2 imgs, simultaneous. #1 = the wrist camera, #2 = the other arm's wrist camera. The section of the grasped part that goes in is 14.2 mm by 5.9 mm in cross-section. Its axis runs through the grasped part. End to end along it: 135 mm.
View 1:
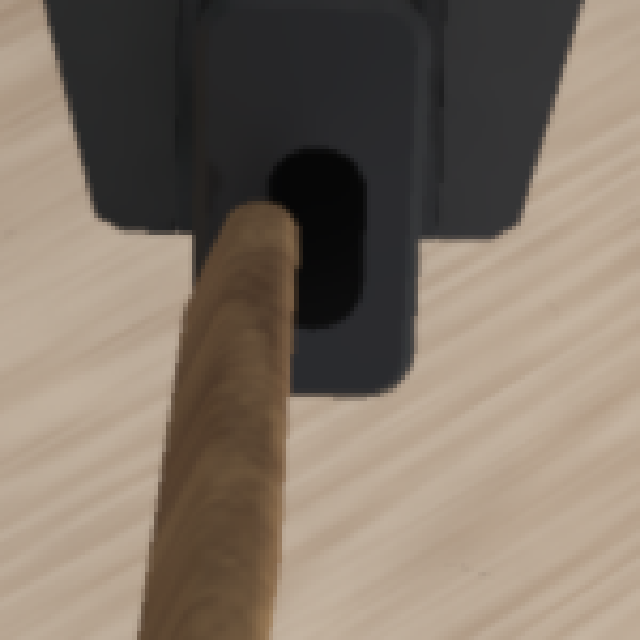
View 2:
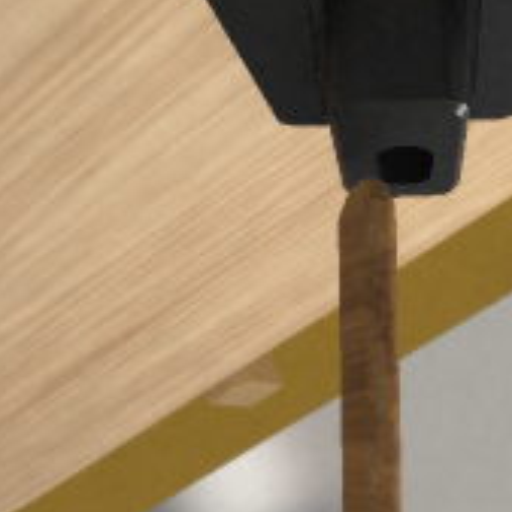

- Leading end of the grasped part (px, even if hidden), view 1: (241, 253)
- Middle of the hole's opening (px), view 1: (314, 239)
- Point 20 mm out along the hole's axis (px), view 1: (315, 351)
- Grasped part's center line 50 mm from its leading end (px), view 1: (204, 624)
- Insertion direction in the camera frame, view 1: [0.05, -0.37, 0.93]
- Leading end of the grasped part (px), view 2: (365, 186)
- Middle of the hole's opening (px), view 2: (404, 166)
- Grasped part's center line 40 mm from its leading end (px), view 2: (370, 452)
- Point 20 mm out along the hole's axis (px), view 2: (409, 296)
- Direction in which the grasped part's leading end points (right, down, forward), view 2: [-0.02, -1.00, 0.09]
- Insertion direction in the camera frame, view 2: [-0.04, -0.99, 0.13]
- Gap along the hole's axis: 2.8 mm
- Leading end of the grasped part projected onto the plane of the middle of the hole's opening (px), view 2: (365, 168)
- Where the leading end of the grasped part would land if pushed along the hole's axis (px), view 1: (242, 239)
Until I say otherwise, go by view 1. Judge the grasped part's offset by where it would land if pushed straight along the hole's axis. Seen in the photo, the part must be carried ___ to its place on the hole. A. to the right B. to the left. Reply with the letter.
A
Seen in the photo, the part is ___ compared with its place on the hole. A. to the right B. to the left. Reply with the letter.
B
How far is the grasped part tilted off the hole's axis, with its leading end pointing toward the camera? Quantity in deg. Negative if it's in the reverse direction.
+2
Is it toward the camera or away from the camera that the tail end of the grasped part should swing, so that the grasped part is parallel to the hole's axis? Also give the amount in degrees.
Toward, 2°
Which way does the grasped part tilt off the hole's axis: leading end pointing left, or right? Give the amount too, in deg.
Right, 1°
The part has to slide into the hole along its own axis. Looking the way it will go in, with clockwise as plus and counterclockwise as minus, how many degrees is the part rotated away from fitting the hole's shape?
+23°
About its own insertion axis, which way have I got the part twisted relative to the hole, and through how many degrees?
Clockwise, through 23 degrees.
